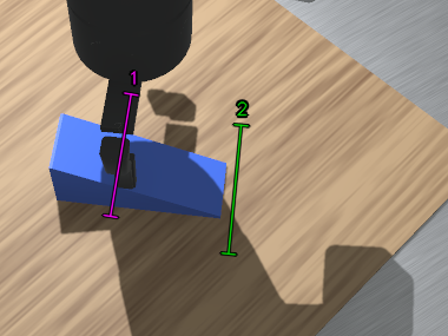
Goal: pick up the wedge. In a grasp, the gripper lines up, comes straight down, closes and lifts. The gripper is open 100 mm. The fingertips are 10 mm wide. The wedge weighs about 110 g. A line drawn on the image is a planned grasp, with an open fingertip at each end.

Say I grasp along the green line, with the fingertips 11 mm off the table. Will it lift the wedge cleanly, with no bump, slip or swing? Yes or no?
No
